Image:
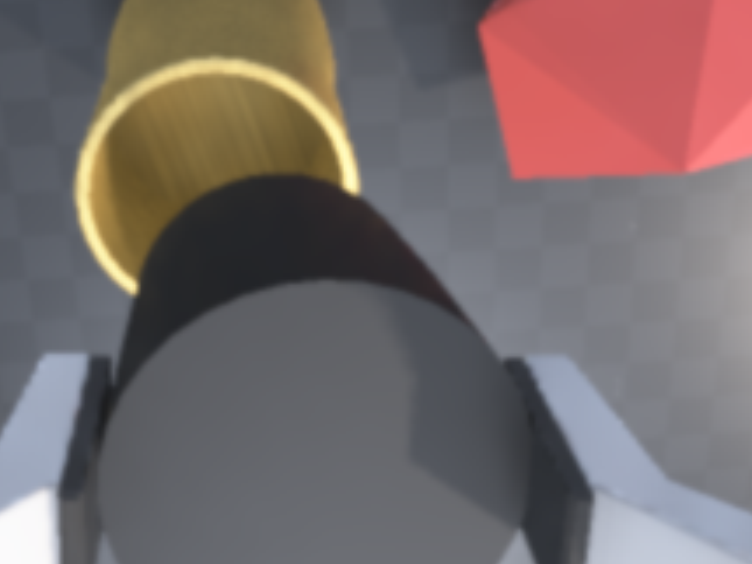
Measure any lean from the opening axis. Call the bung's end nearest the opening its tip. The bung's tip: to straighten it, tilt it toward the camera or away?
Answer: Toward, by 3°.
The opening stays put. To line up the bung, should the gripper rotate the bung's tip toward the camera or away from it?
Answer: Rotate the tip 3° toward the camera.
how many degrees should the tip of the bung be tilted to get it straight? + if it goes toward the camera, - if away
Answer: +3°
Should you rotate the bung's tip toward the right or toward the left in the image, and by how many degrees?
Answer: Toward the right, 4°
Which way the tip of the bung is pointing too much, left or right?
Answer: It points too much to the left.
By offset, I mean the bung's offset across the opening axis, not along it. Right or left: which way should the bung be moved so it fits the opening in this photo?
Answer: left
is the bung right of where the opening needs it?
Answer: yes
